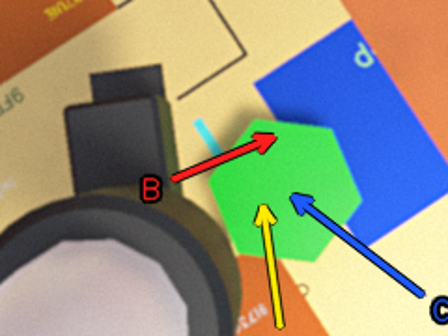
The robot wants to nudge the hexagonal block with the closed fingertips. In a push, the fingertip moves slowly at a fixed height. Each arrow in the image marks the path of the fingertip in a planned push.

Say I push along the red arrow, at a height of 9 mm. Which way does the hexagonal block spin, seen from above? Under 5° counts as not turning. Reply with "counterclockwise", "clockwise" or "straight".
clockwise
